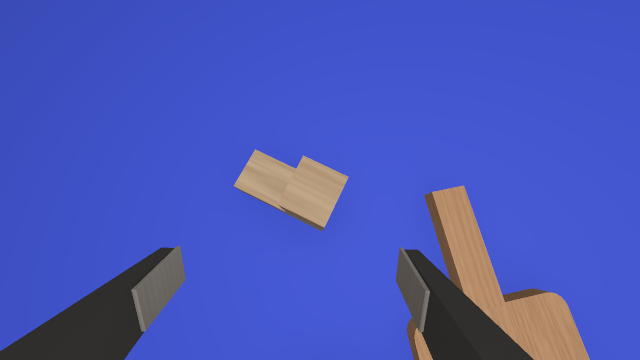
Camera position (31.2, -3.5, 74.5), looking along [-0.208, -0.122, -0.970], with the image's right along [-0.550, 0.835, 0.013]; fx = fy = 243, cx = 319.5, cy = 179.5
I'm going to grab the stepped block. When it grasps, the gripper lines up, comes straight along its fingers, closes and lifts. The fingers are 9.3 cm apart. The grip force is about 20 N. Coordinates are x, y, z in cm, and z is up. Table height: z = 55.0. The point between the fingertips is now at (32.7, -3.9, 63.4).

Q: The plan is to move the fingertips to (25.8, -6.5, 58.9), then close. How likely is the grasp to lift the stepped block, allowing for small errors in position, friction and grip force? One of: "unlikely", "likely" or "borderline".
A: unlikely
